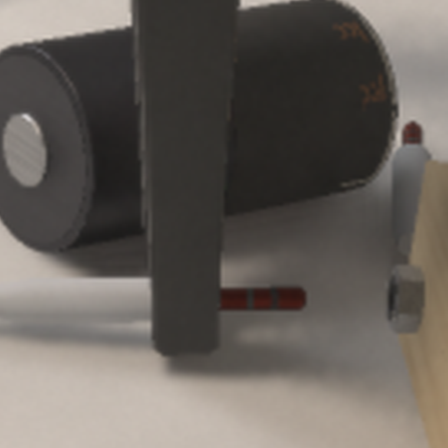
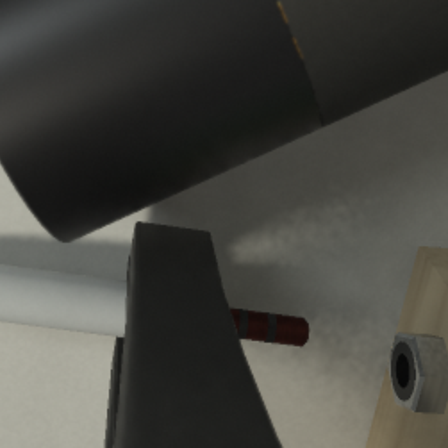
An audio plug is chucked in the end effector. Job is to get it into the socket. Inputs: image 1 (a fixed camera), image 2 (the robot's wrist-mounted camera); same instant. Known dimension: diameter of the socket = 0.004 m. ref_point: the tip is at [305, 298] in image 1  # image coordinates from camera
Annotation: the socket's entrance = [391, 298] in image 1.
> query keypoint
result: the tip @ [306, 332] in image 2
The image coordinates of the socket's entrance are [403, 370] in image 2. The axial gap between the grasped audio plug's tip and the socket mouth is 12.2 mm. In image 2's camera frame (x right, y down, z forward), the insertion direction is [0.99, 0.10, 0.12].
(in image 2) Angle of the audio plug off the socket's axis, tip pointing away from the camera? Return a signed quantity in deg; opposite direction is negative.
-4
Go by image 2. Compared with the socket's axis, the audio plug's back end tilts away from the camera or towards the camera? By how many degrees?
Away, 4°
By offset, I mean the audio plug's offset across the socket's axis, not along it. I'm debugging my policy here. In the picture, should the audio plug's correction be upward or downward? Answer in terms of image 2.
Downward
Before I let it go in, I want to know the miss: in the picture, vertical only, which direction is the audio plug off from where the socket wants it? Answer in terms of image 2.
Up
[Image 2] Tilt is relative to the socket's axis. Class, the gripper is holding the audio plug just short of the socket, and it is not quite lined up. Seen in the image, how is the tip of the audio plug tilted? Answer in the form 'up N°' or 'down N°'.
down 3°
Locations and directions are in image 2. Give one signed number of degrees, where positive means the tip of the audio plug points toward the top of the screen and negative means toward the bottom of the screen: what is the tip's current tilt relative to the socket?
-3
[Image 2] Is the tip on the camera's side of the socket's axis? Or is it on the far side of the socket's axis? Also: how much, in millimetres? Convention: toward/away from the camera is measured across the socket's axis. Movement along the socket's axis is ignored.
Far side, 0.4 mm
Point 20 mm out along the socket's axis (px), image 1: [256, 287]
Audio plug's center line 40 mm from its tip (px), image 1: [33, 301]
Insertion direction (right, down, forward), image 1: [0.99, 0.08, 0.09]
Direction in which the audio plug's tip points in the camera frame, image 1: [1.00, -0.01, 0.05]
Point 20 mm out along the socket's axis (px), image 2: [245, 360]
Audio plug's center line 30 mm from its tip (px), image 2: [64, 301]
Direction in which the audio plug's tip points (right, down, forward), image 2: [0.99, 0.14, 0.03]
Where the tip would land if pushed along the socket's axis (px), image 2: [400, 338]
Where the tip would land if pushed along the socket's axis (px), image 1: [386, 304]
